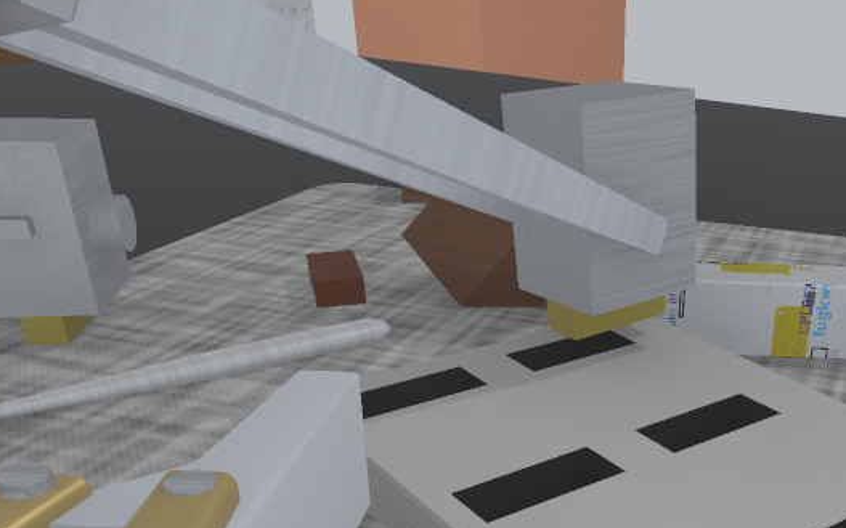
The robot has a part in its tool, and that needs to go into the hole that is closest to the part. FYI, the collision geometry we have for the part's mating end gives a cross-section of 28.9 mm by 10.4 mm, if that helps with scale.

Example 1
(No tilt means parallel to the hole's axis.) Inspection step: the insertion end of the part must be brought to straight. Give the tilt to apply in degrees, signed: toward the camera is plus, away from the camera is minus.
-2°
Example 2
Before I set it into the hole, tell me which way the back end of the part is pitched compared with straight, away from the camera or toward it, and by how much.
Away from the camera by 2°
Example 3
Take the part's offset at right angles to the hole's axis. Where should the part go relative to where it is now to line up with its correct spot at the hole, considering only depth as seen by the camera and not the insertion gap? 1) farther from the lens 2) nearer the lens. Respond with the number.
2
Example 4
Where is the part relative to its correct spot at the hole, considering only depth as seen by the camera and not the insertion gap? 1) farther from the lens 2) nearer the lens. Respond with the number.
1
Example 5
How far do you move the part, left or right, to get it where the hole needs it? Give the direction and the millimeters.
8.9 mm left
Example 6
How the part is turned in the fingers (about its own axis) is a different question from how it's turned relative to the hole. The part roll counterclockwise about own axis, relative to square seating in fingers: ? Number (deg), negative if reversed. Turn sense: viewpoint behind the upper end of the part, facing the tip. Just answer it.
0
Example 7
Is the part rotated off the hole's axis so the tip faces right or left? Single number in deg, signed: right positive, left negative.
4
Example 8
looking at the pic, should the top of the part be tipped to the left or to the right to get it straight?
right
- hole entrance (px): [572, 348]
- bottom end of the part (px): [608, 322]
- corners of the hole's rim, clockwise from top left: [504, 354], [606, 328], [636, 343], [534, 371]
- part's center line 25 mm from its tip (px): [603, 221]
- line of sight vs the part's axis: 71°
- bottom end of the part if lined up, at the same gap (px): [572, 332]
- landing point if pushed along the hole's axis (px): [608, 337]
